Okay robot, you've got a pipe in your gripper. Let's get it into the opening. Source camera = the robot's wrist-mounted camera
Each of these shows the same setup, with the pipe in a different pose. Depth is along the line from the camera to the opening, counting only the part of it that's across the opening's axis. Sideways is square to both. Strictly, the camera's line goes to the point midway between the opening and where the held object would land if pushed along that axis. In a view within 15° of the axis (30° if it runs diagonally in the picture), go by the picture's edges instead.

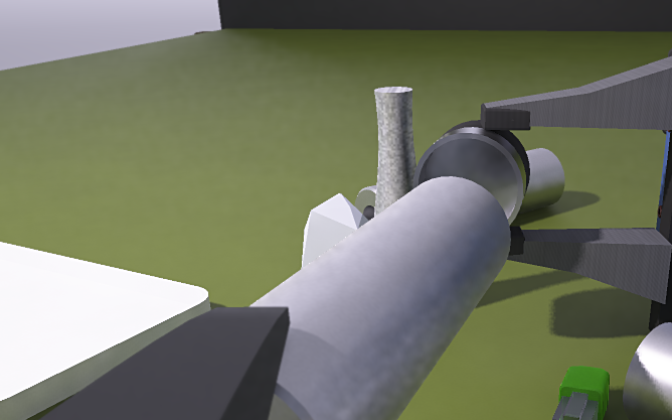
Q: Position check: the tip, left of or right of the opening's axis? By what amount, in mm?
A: right, 3.5 mm

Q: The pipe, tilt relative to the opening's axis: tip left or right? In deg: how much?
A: right, 6°

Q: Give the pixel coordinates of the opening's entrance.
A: (467, 189)

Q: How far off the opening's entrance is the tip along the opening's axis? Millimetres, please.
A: 51.5 mm

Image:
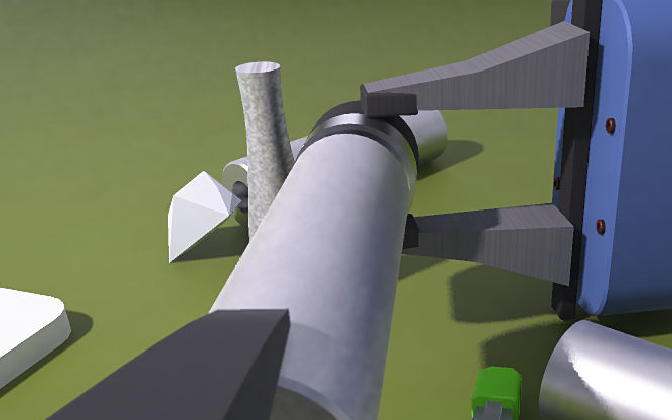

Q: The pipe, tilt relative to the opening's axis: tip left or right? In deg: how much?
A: 0°

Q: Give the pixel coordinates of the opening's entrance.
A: (354, 184)

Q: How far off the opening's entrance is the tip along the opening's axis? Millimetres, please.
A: 22.0 mm

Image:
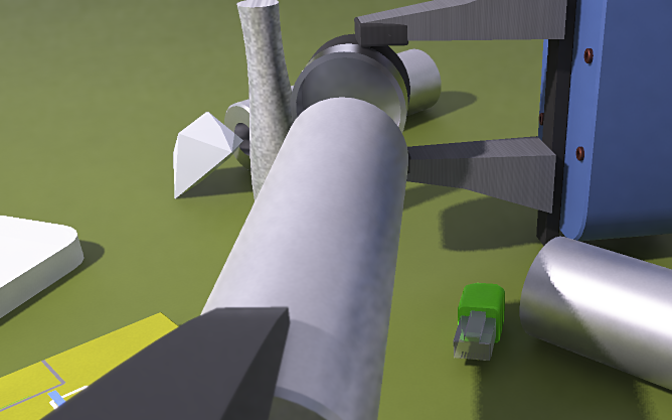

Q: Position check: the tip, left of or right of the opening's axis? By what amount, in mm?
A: right, 4.6 mm

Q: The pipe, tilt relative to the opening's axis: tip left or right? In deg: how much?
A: left, 1°

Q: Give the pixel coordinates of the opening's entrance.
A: (348, 110)

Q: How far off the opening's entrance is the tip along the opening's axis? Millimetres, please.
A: 50.5 mm

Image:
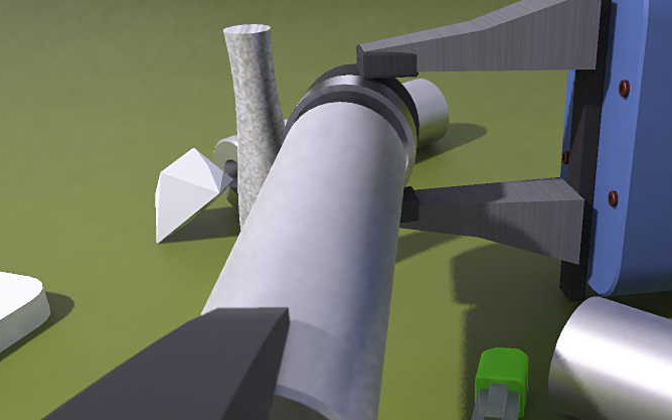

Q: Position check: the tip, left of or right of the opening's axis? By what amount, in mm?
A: 0.0 mm

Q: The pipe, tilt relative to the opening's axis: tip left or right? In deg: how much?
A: left, 2°

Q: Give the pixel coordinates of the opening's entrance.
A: (349, 151)

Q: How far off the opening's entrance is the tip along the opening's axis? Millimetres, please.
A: 10.2 mm

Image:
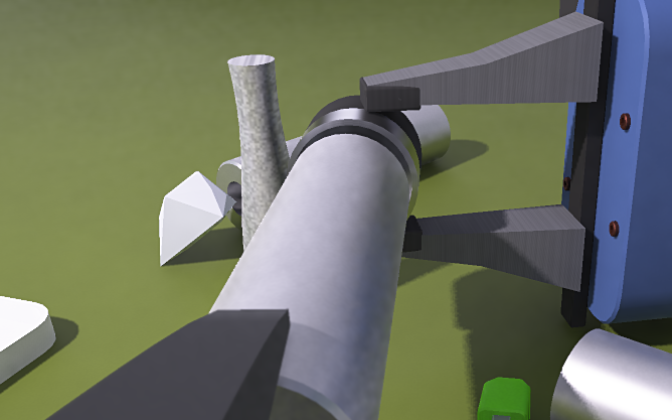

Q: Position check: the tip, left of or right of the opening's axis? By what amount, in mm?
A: 0.0 mm

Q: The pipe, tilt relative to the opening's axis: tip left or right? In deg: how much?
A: 0°

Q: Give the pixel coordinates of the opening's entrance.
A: (352, 184)

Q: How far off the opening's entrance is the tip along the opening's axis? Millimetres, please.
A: 7.7 mm

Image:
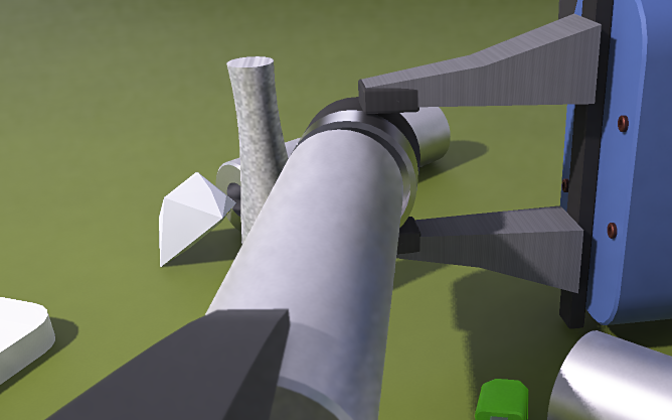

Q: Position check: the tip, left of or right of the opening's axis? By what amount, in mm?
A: left, 1.8 mm

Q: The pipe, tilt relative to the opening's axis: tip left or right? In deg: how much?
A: left, 1°

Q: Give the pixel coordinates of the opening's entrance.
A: (351, 185)

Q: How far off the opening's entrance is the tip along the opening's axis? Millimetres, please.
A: 8.0 mm

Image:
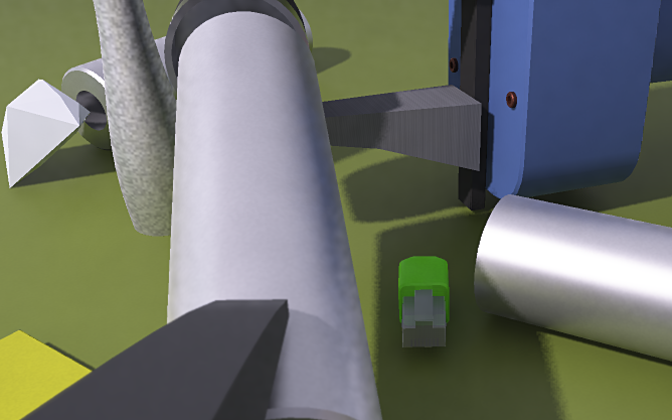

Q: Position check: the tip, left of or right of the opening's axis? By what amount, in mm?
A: right, 2.6 mm

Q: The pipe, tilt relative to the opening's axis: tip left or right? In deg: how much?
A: left, 1°

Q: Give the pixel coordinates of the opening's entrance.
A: (239, 60)

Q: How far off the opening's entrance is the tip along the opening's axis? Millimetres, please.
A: Unclear when looking along the axis: roughly 1 to 26 mm. A side view would settle it.

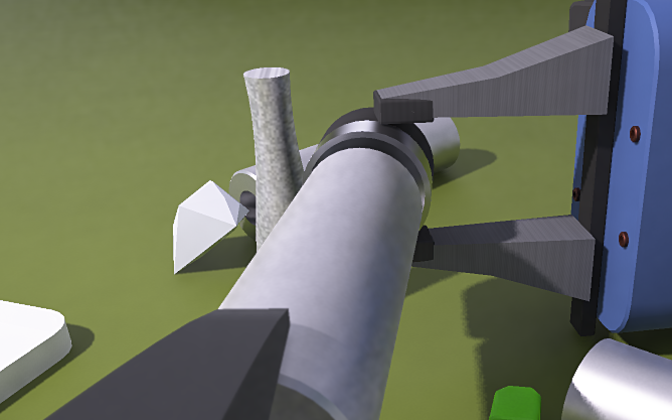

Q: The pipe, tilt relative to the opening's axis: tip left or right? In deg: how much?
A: right, 2°

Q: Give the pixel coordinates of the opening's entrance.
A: (366, 195)

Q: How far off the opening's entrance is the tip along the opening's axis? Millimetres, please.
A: 9.9 mm
